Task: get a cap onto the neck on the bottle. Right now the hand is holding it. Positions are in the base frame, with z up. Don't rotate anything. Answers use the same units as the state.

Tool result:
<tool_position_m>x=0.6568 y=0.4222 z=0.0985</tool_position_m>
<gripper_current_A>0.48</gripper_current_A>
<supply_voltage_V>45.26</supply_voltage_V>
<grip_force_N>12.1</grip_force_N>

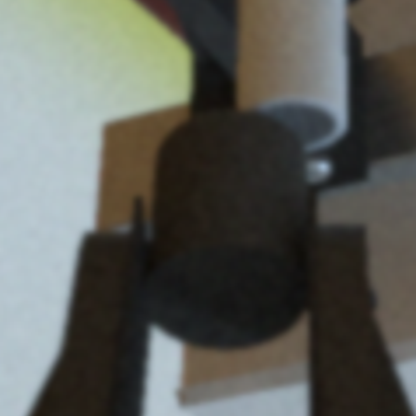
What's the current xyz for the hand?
x=0.6568 y=0.4222 z=0.0985
